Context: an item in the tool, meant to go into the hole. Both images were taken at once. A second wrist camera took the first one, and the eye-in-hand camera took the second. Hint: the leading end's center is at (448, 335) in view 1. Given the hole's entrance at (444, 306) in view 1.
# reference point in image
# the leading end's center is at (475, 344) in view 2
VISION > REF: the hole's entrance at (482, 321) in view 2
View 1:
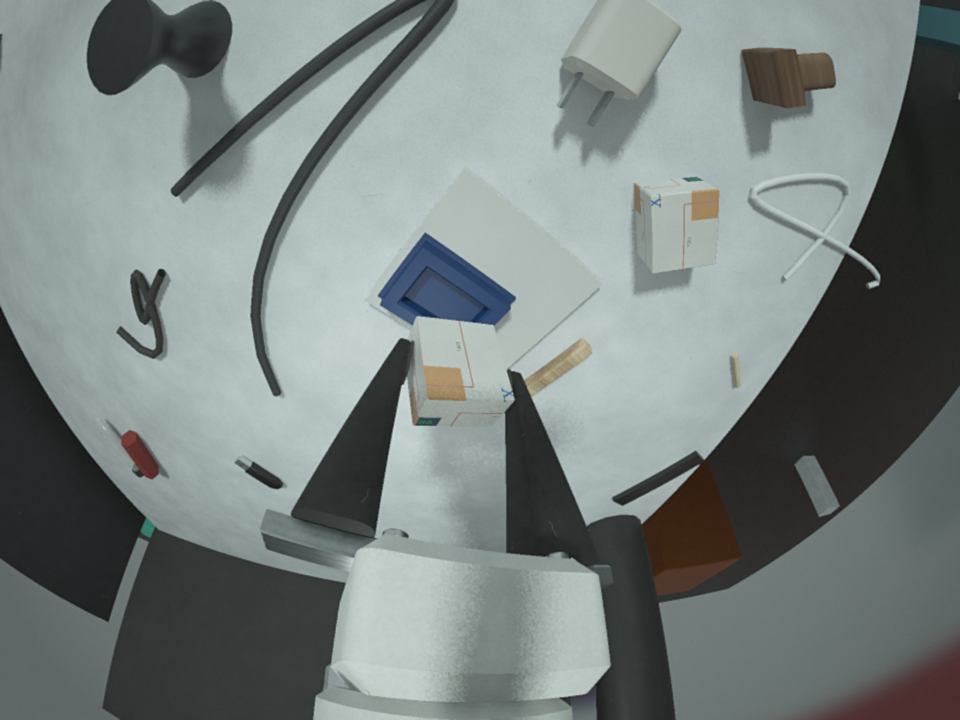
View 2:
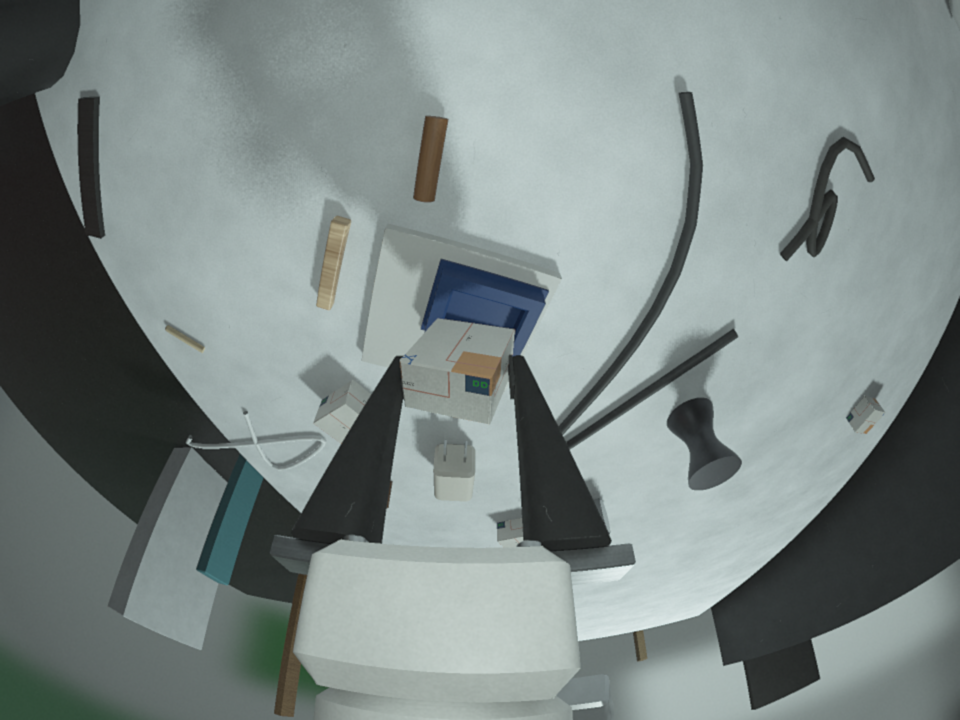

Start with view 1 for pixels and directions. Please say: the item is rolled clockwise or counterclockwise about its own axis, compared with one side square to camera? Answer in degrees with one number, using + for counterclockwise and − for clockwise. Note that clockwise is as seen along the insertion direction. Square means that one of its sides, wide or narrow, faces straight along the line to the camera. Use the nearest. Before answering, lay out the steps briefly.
Across its leading end, its midline runs from (411, 332) to (482, 339)
Square to the camera, that would run from (410, 342) to (485, 328)
So it's rolled about 26° clockwise
Answer: -26
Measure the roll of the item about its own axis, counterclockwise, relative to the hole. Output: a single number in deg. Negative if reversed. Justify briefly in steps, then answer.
Across its leading end, its midline runs from (411, 332) to (482, 339)
Matched to the hole, that would run from (416, 324) to (476, 345)
So it's rolled about 18° counterclockwise
Answer: 18
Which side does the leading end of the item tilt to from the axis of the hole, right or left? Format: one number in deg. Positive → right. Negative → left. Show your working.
Leading end at (448, 335)
30 mm back along its center line: (460, 402)
If it were straight, that would be at (442, 390)
The difference has a component of 20.5 px right
At about 2.94 px/mm, that's 20.5 / 2.94 = 7.0 mm
Its rear end leans asin(7.0 / 30) = 13° that way, so its leading end points left
Answer: -13
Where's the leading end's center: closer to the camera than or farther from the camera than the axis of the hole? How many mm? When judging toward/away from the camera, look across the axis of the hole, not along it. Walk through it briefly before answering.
View 1: leading end at (448, 335), hole at (444, 306)
View 2: leading end at (475, 344), hole at (482, 321)
Let g be the gap along the axis, d the offset away from view 1's camera, and s the offset to the right in view 1
s ≈ 2.9 mm
In view 1 it looks 11.0 mm out along the axis: 0.54 g + 0.84 d - 0.01 s = 11.0
In view 2 it looks 9.4 mm out along the axis: 0.57 g - 0.81 d + 0.17 s = 9.4
Solving: g = 17.9 mm, d = 1.6 mm
Answer: 1.6 mm farther
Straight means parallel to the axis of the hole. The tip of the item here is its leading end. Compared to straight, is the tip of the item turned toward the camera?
Yes
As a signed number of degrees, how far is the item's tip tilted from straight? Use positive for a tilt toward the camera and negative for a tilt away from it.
+13°
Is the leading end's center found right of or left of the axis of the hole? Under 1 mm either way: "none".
right
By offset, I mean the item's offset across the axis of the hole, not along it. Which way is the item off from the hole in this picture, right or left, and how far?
Right, 2.9 mm
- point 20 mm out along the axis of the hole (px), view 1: (440, 334)
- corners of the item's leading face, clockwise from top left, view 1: (417, 316), (491, 325), (474, 352), (405, 346)
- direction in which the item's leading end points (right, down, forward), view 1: [-0.20, -0.81, 0.56]
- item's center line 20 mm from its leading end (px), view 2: (459, 370)
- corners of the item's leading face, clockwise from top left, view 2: (439, 319), (513, 330), (510, 370), (440, 358)
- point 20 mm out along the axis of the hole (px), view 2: (483, 349)
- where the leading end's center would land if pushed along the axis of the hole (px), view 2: (475, 319)
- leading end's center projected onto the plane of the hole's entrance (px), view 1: (450, 310)
